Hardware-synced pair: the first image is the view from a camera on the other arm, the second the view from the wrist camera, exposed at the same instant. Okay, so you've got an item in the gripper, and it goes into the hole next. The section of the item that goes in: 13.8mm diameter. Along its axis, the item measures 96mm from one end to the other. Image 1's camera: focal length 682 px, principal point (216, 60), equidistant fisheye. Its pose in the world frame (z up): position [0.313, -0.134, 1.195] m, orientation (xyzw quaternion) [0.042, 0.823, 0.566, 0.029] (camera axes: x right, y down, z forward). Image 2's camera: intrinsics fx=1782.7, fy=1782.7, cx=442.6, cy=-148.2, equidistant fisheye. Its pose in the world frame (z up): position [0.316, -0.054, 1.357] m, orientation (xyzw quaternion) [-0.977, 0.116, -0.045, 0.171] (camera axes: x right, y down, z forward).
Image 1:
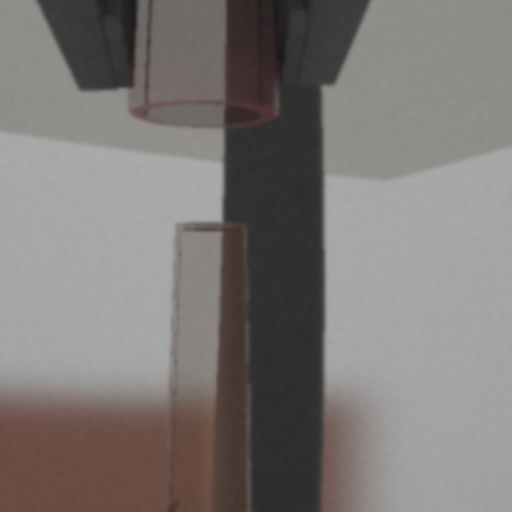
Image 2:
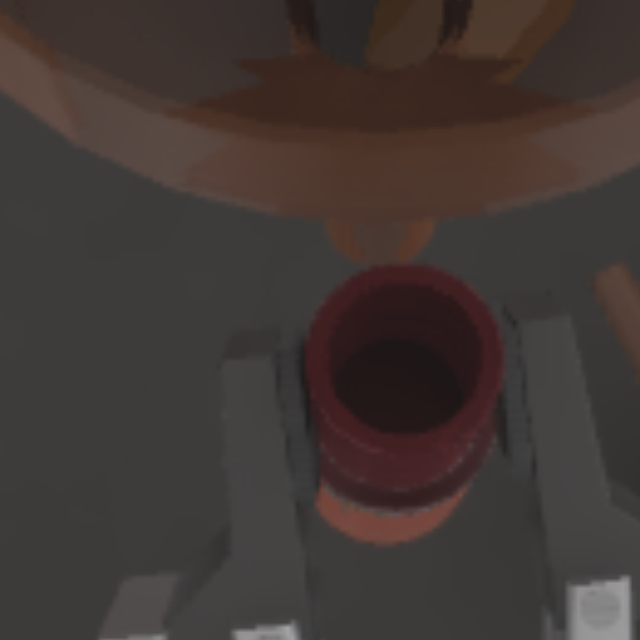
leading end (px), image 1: (210, 224)
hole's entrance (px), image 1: (202, 115)
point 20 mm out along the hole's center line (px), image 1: (200, 257)
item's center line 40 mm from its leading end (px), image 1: (208, 462)
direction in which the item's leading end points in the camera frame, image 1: [0.01, -0.98, 0.18]
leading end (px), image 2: (379, 214)
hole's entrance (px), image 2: (404, 358)
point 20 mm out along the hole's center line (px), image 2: (411, 324)
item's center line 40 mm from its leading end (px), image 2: (379, 48)
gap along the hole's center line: 15 mm
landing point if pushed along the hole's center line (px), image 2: (377, 247)
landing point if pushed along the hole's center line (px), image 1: (212, 130)
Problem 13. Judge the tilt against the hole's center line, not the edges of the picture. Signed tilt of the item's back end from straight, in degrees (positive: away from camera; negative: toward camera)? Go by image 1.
+5°
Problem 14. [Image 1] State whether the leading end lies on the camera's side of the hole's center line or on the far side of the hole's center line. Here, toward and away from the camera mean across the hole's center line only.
far side
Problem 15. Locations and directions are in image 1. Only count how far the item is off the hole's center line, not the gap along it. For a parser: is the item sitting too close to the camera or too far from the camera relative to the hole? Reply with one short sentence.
It is too far from the camera.
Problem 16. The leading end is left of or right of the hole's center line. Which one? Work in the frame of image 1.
right
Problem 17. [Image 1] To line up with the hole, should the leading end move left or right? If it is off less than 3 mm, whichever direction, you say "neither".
neither
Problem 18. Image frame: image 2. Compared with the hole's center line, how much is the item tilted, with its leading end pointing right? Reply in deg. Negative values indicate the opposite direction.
1
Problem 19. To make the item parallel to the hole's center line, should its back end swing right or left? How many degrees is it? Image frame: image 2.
right, 1°
